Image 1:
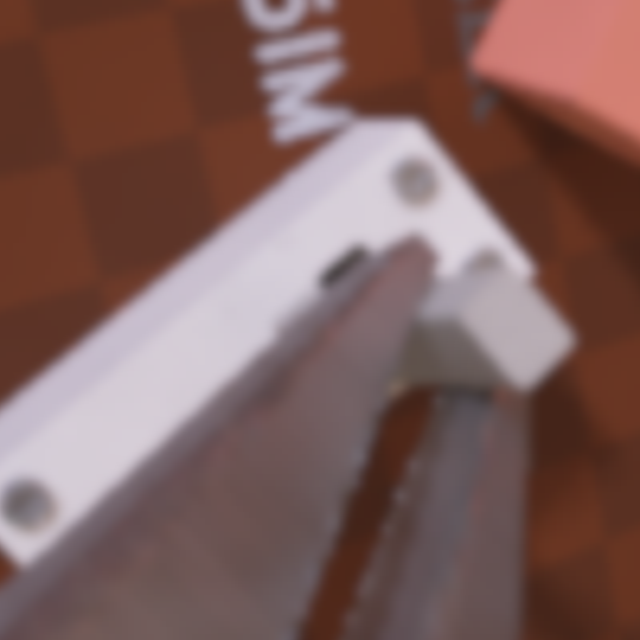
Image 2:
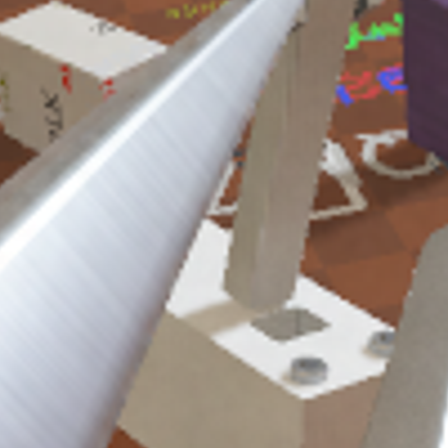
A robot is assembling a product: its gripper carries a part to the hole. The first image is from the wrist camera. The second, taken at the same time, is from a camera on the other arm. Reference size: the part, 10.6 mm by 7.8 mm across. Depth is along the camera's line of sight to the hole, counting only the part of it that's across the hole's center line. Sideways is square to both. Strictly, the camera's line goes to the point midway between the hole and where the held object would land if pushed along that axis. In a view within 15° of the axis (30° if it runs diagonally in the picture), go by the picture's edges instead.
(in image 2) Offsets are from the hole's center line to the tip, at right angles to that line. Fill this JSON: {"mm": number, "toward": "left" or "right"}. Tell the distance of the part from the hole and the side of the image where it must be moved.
{"mm": 5.7, "toward": "right"}

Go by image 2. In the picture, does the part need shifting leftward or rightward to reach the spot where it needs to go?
It needs shifting rightward.

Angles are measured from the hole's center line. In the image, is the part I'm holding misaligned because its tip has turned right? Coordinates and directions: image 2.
No

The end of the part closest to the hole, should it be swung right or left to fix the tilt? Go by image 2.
It should be swung right.

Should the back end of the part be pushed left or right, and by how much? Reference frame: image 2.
Left, 6.9°

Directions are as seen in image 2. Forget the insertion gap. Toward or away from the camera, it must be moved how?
Toward the camera
